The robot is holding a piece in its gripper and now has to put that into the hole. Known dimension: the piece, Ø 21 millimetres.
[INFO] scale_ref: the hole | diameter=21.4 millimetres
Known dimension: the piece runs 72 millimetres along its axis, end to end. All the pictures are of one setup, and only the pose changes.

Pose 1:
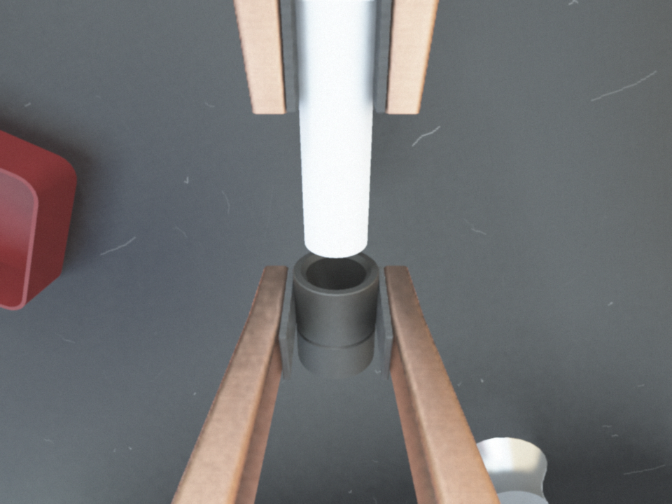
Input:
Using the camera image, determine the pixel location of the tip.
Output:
(336, 240)

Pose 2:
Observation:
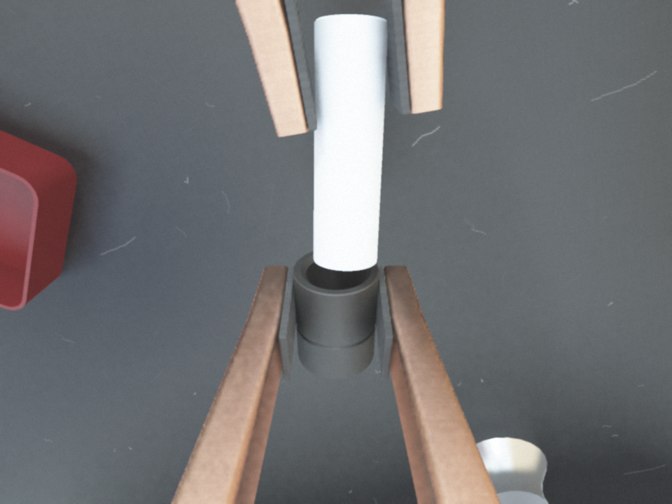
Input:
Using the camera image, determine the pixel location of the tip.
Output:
(345, 259)

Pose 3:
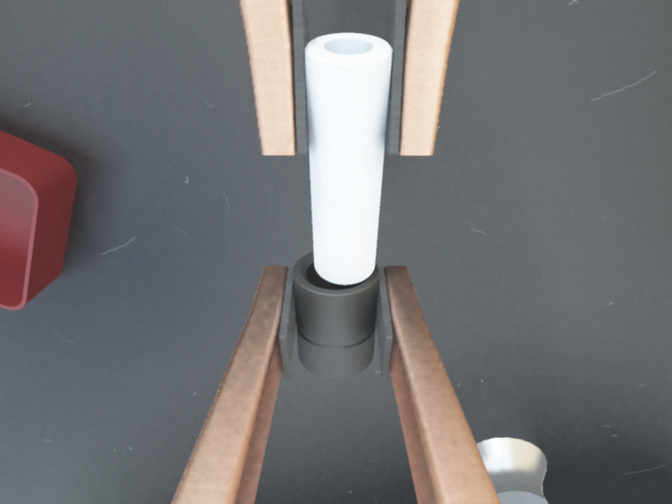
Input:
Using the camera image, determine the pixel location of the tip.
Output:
(344, 262)

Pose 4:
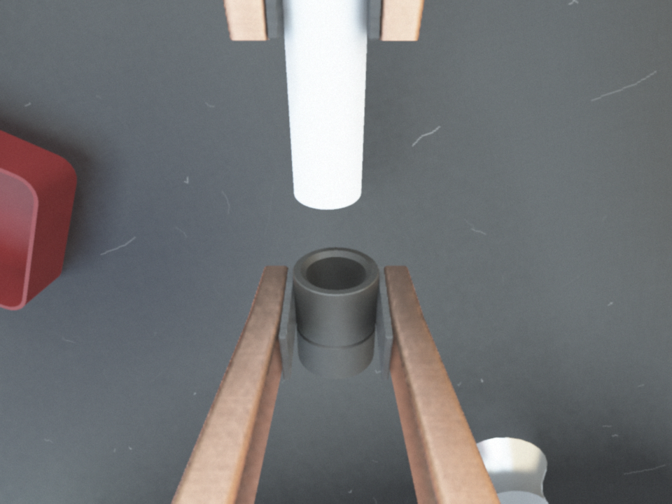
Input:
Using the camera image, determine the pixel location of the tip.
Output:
(327, 191)

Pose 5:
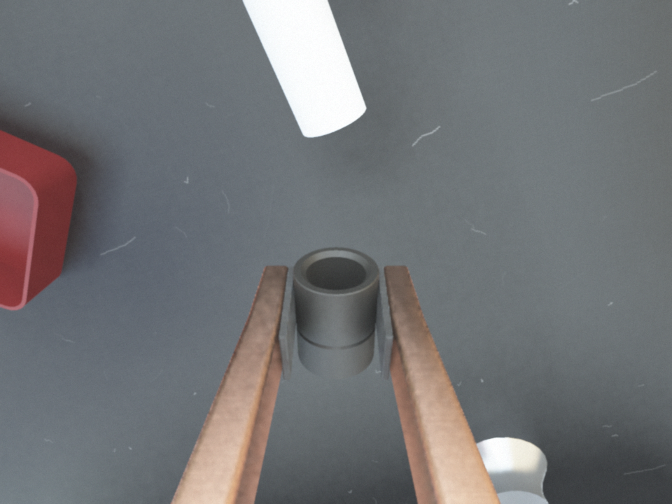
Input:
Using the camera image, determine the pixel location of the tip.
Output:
(333, 120)

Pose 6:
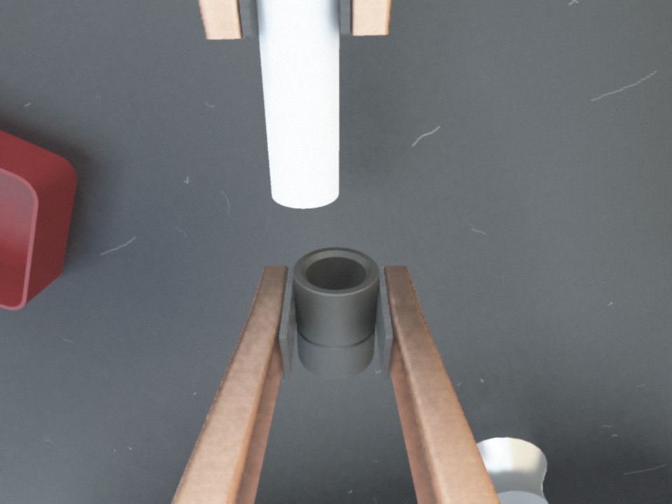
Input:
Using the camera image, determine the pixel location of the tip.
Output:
(305, 193)
